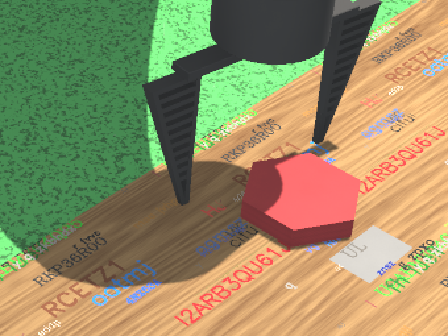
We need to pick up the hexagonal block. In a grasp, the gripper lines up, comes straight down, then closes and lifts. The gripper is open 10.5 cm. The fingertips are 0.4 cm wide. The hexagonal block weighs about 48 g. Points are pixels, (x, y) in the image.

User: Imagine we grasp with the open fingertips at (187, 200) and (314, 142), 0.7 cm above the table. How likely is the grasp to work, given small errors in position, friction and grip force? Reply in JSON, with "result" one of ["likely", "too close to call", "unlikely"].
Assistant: {"result": "unlikely"}
